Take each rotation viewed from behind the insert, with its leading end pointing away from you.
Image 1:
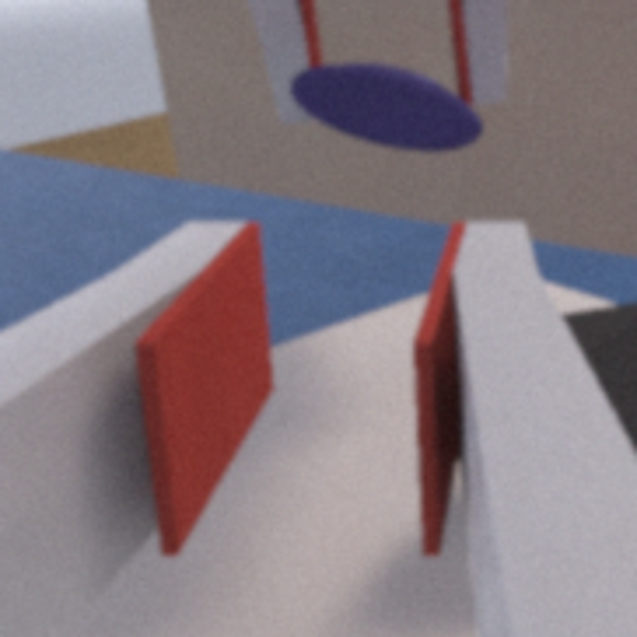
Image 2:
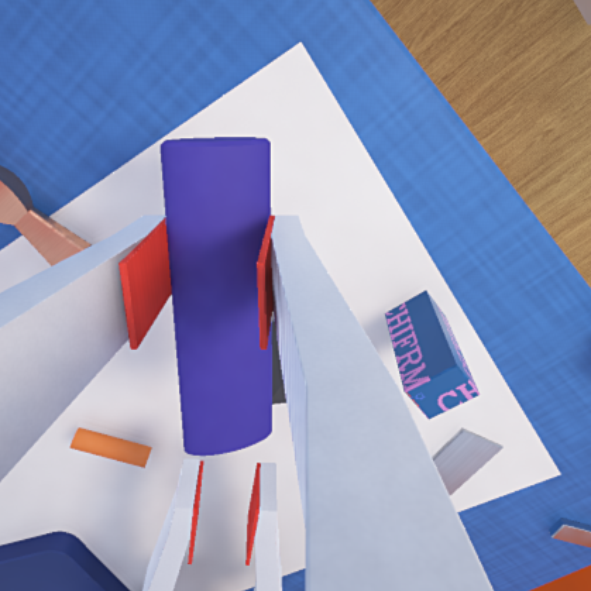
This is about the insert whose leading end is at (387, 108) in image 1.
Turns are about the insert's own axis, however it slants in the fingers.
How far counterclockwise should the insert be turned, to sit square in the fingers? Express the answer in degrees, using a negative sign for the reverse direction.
-20
